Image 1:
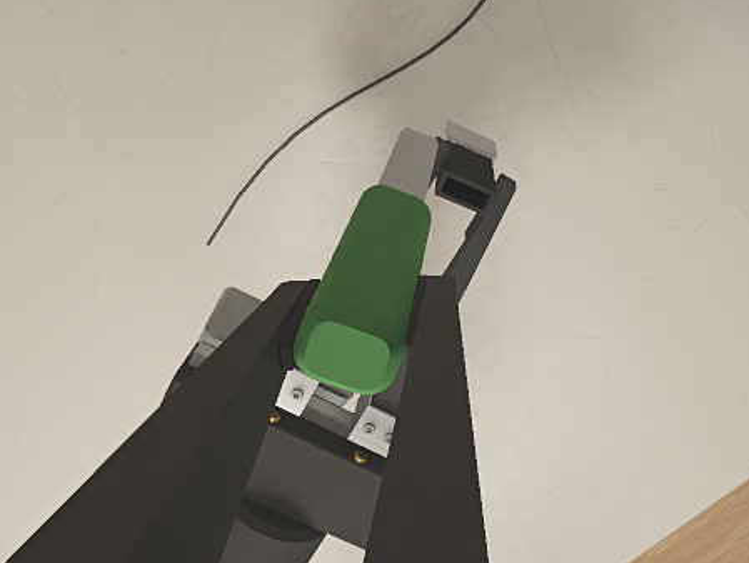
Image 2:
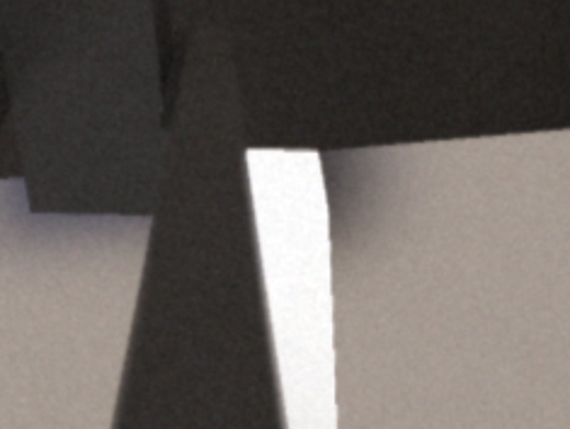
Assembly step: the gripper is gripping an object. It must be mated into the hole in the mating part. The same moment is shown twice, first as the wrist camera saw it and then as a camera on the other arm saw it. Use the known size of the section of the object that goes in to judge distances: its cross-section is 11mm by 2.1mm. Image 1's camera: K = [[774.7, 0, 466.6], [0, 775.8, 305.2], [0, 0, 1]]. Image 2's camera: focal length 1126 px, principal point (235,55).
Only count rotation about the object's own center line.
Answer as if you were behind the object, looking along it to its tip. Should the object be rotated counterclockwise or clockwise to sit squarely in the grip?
Counterclockwise

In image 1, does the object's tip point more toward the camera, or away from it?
Away

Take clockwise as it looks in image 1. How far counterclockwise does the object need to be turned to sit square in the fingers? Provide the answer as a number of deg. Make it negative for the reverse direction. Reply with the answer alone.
25

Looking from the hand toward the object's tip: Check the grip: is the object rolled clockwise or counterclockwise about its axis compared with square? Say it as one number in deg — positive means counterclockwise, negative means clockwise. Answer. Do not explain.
-25

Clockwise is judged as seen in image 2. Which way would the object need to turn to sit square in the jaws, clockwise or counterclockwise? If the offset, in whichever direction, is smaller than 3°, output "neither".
Clockwise
